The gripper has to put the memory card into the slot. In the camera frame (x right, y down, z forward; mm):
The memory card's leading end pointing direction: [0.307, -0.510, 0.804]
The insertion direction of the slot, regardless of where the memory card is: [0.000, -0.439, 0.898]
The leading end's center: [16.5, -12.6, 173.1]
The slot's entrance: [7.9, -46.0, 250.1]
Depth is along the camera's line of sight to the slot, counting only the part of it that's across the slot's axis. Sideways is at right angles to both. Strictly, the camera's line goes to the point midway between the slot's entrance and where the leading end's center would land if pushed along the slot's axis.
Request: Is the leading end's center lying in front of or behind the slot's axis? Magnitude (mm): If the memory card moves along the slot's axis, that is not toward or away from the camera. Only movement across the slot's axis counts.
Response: In front, 2.1 mm

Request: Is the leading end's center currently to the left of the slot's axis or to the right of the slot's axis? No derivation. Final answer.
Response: Right

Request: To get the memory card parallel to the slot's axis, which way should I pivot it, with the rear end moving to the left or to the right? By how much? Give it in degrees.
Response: Right, 19°

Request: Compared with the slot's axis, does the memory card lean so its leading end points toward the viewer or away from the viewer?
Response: Toward
